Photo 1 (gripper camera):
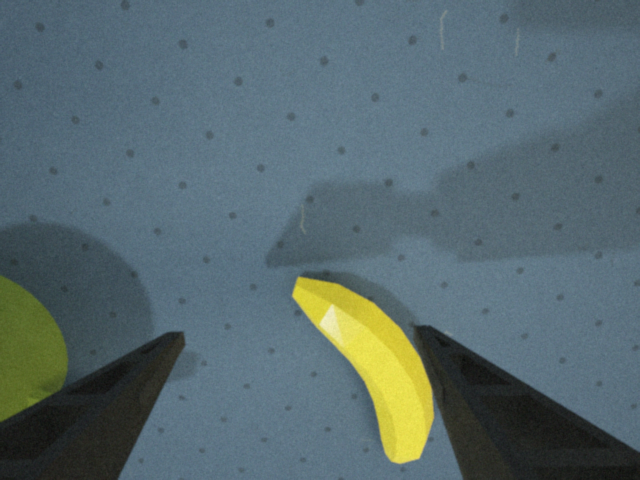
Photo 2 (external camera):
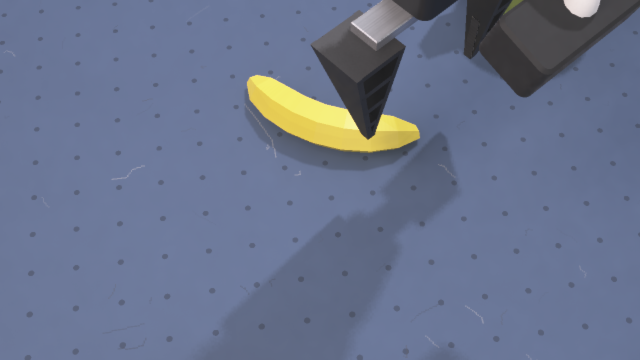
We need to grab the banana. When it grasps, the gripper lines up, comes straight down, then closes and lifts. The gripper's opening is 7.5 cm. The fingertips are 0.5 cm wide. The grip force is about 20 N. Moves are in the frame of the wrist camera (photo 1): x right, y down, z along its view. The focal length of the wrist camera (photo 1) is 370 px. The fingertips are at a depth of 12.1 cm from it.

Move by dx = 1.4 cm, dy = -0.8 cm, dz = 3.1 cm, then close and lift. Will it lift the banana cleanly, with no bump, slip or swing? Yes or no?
No

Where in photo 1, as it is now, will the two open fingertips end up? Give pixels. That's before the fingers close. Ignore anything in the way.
(247, 299) and (429, 294)

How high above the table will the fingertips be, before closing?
1.4 cm
